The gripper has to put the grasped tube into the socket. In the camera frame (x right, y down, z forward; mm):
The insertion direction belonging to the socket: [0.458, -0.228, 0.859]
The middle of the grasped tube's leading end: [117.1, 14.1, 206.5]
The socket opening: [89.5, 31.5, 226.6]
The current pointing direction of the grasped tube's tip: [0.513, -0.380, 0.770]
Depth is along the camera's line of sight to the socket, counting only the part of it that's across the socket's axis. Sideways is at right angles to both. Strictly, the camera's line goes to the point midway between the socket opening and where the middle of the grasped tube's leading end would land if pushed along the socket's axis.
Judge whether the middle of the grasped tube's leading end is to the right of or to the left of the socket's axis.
right

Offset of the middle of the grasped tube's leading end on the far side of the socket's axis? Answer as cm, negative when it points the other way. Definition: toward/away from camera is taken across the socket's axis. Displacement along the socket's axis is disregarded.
-2.25

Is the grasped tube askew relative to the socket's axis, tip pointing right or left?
right

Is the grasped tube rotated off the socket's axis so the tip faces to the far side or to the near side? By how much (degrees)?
near side, 10°
